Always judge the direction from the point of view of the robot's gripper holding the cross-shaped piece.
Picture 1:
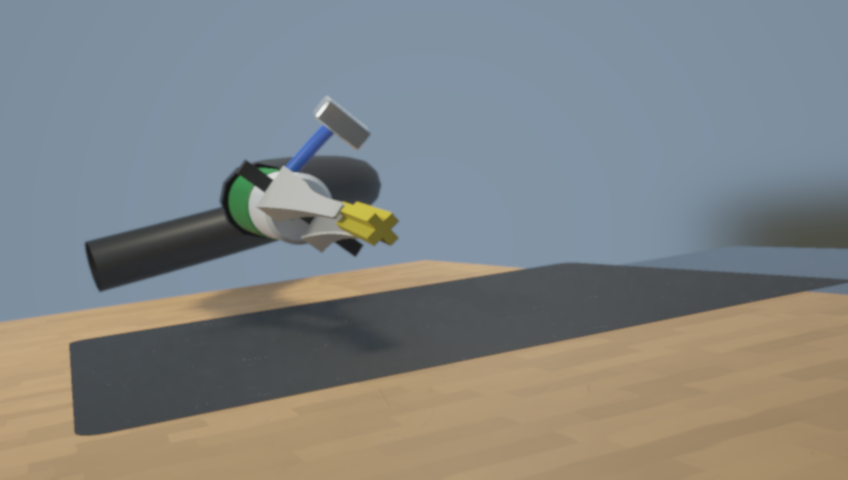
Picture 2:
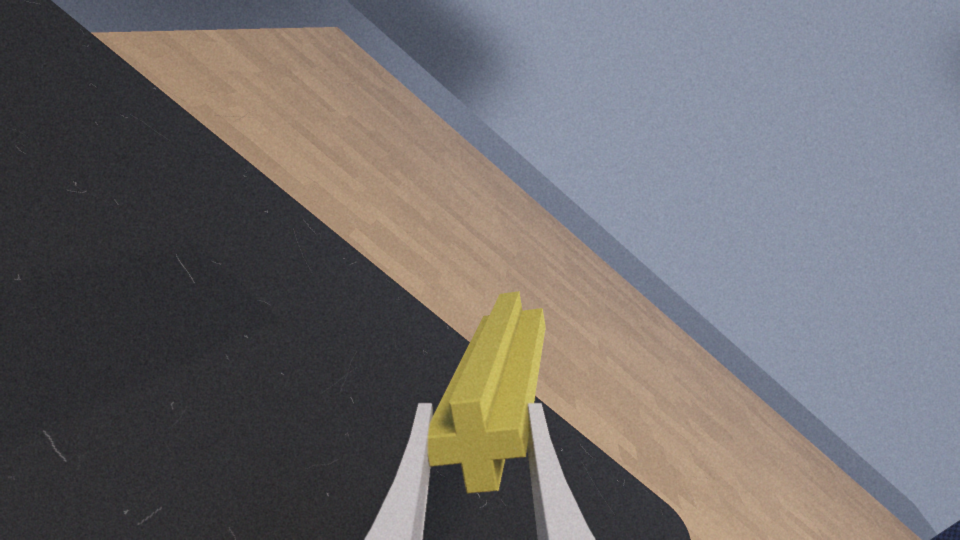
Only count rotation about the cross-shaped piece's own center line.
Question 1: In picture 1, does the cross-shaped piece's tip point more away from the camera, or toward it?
toward
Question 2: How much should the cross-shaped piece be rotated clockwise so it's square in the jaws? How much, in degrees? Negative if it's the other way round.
10
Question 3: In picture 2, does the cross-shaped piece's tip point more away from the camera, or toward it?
away
